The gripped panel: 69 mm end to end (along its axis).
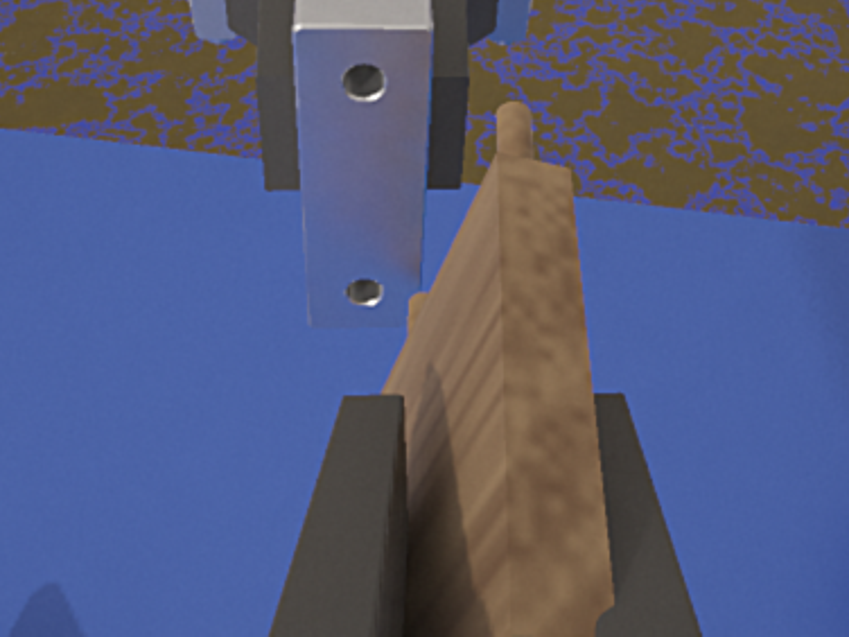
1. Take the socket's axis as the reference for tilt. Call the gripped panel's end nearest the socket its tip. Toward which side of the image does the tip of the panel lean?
Right

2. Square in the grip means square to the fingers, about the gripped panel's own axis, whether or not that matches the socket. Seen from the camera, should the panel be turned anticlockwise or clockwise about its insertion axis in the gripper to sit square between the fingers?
Anticlockwise

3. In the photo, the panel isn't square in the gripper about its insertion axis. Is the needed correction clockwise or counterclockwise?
Counterclockwise

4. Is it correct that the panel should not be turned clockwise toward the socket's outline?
Yes

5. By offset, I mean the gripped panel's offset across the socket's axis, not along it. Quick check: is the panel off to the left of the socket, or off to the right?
It's off to the right.

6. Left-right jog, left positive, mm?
14.7 mm

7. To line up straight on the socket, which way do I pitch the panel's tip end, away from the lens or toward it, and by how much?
Away from the lens, 3°

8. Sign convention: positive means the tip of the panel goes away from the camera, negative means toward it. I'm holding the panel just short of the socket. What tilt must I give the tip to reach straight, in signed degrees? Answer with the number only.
3
